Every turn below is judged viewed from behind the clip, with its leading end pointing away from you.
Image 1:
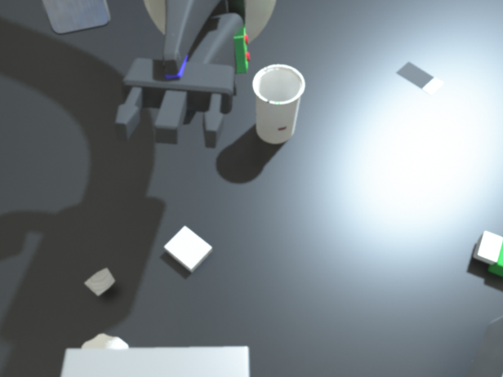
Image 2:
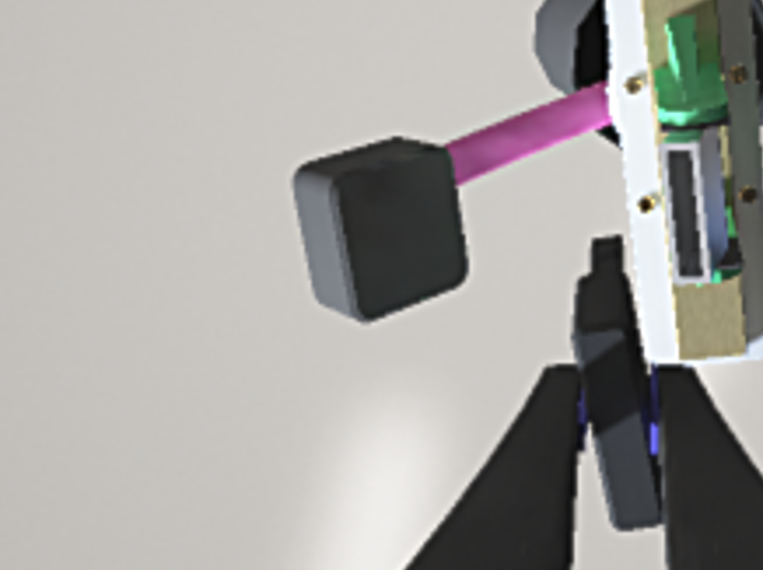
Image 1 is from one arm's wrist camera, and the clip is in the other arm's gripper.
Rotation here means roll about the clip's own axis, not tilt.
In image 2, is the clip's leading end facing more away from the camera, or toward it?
away
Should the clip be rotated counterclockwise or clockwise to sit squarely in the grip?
clockwise
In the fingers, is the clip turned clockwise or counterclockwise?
counterclockwise
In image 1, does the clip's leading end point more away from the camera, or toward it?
toward
